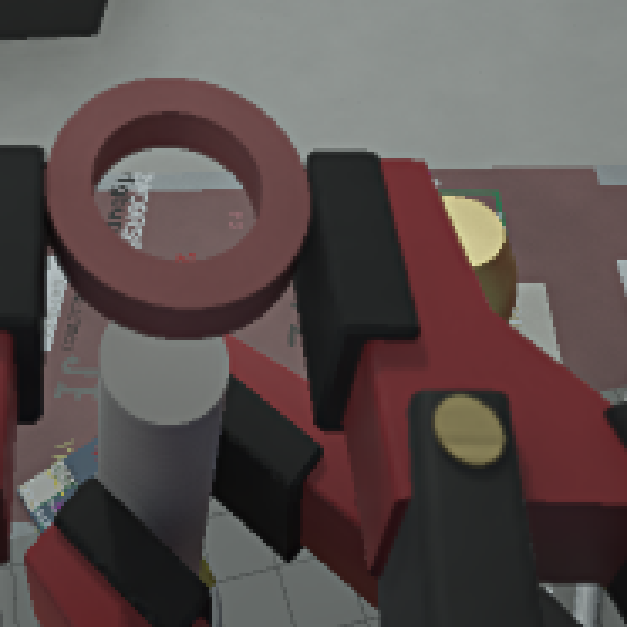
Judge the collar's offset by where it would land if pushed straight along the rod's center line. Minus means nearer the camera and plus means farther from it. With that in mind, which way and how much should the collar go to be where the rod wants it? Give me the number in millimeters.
-2.0 mm

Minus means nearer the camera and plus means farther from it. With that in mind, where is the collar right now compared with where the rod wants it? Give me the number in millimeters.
+2.0 mm

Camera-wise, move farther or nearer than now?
Nearer
